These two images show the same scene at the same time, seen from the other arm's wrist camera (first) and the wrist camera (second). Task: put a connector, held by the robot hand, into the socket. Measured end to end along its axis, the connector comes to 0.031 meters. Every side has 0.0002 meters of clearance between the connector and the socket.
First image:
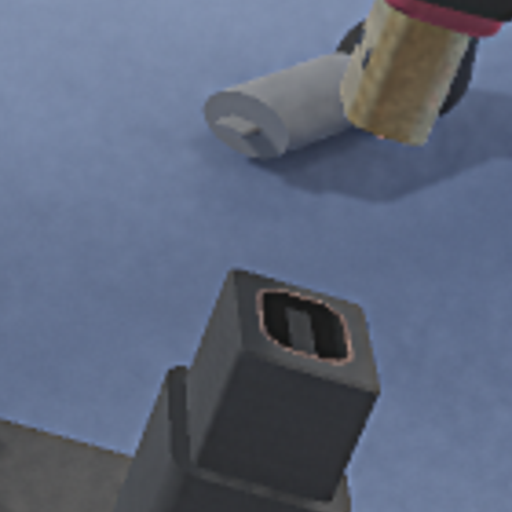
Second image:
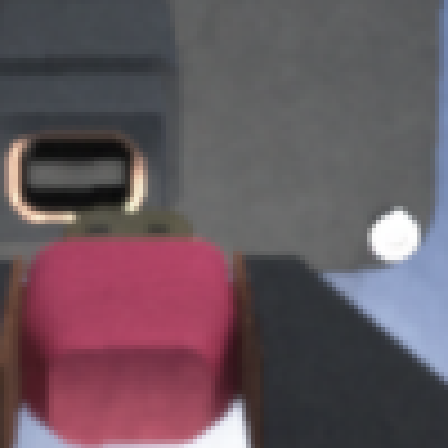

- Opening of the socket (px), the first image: (304, 325)
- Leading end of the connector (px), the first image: (381, 115)
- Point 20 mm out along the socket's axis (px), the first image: (382, 138)
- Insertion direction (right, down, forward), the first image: [-0.30, 0.81, 0.50]
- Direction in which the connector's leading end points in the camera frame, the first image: [-0.30, 0.81, 0.50]
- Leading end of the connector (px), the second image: (128, 249)
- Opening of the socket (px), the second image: (76, 176)
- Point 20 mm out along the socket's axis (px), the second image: (71, 246)
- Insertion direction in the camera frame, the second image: [-0.03, -0.27, 0.96]
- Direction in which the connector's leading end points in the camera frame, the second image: [-0.03, -0.27, 0.96]
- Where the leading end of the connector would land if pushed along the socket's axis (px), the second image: (127, 178)
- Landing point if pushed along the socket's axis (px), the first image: (303, 302)

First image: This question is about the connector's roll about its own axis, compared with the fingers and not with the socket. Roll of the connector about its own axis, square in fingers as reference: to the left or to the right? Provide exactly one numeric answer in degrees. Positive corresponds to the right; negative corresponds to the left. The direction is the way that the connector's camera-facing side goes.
0

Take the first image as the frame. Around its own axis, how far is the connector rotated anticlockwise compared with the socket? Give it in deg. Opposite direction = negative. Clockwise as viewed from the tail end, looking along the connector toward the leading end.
0

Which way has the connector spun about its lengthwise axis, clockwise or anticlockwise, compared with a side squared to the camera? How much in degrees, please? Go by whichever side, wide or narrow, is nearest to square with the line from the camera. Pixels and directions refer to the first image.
Anticlockwise, 14°

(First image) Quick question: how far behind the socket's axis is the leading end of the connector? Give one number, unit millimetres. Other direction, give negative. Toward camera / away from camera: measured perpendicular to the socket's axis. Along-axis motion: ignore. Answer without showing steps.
+5

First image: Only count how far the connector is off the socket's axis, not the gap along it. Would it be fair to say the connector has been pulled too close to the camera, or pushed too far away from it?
pushed
